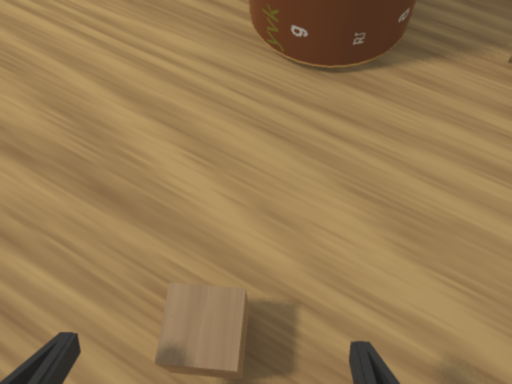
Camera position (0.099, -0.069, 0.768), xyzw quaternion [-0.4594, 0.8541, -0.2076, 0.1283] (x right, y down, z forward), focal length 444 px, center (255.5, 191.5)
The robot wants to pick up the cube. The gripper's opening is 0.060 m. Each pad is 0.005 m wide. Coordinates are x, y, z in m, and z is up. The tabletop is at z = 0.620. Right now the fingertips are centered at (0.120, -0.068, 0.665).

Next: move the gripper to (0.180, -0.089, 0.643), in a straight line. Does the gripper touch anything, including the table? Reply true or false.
false

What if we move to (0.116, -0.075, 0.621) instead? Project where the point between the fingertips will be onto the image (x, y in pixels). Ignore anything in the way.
(256, 366)
